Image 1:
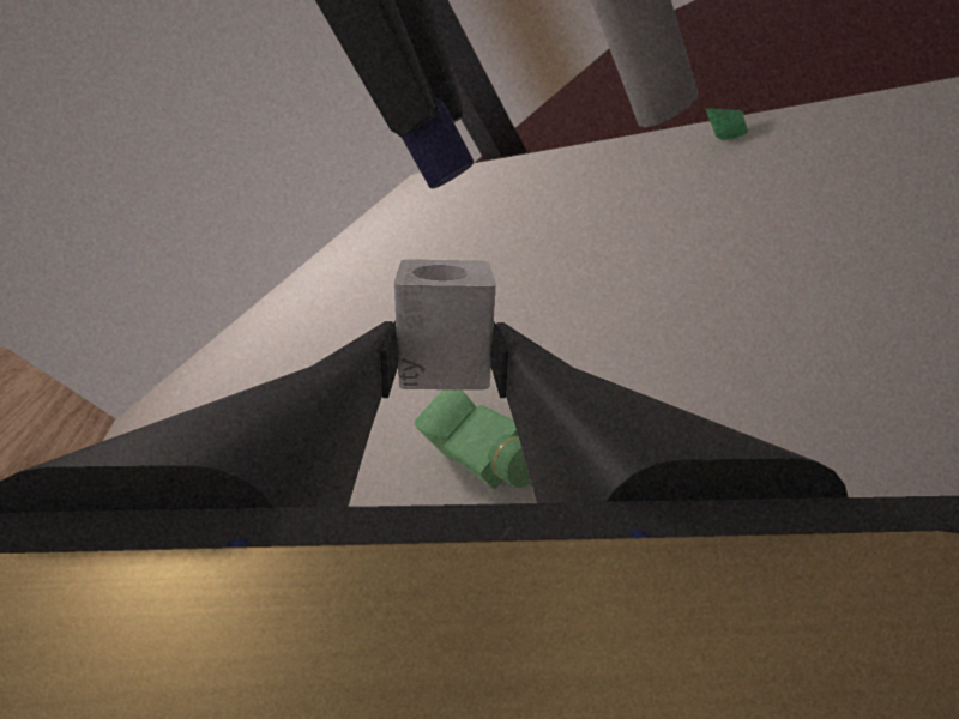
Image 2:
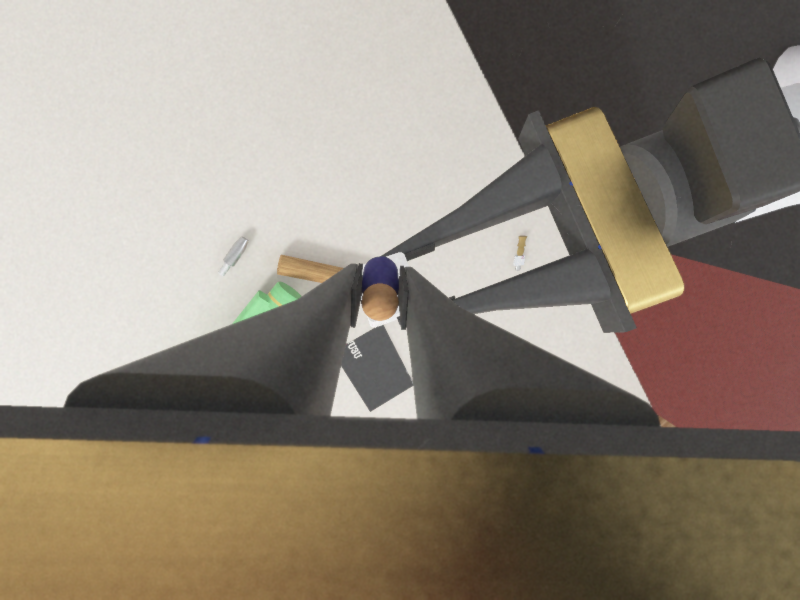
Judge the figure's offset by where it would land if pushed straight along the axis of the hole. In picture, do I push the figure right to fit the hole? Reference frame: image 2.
Yes

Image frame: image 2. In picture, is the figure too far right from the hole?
No

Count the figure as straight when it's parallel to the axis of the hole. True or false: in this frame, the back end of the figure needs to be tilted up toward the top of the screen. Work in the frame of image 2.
True

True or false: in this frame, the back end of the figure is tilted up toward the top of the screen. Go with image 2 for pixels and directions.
False

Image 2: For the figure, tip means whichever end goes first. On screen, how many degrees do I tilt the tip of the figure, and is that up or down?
33°, down

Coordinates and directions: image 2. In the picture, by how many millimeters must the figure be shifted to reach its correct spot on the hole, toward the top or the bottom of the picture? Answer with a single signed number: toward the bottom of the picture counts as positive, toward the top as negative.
+2 mm
